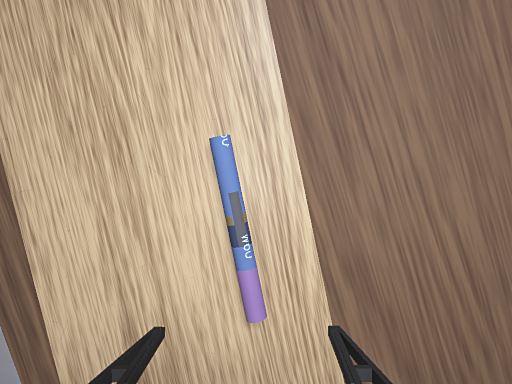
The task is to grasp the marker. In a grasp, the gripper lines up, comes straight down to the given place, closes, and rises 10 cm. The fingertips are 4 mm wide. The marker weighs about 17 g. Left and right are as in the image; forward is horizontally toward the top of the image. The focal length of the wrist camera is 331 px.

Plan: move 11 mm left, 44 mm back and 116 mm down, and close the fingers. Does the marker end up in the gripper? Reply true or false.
true

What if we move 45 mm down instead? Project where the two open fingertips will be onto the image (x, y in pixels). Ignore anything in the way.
[190, 291] and [312, 290]

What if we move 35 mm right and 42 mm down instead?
[252, 294] and [379, 293]
